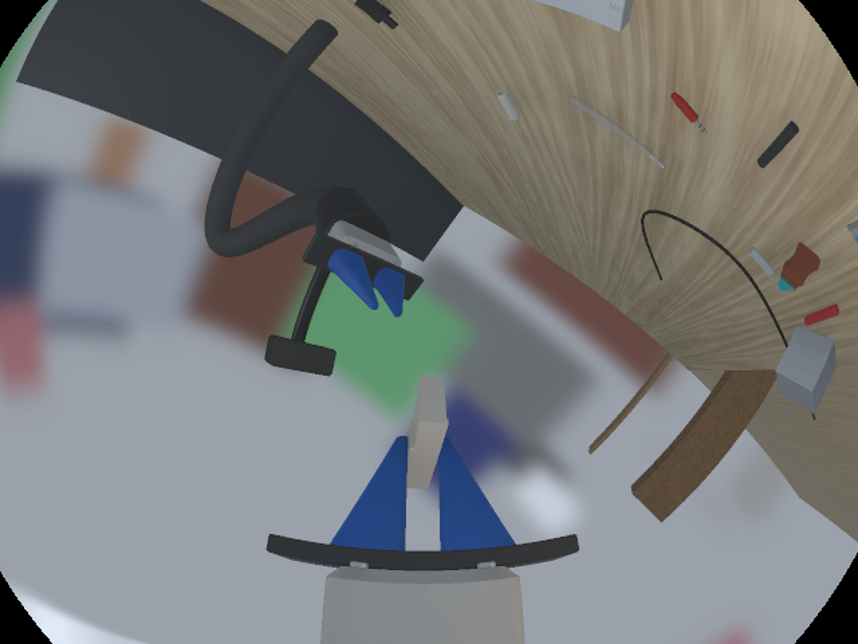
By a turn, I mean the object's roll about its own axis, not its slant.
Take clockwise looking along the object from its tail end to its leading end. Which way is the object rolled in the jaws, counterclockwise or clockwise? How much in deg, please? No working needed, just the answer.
clockwise, 8.5 degrees

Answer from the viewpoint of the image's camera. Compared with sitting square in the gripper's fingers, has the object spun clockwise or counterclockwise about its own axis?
clockwise

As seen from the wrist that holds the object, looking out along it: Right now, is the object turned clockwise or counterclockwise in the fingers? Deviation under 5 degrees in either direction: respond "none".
clockwise

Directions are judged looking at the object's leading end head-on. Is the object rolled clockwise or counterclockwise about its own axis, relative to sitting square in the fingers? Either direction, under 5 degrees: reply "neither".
counterclockwise

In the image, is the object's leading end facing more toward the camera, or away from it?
away
